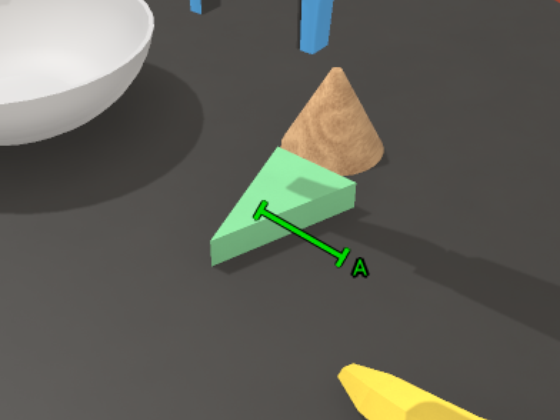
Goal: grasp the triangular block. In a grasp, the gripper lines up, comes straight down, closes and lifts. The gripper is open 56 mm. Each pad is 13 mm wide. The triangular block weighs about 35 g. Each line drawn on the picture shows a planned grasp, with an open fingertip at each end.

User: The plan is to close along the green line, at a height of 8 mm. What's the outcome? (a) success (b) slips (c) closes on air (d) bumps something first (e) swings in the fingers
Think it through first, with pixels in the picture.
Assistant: Open fingertips: [260, 210] and [342, 257]
Way in: a finger hits the triangular block at [267, 192].
Answer: d
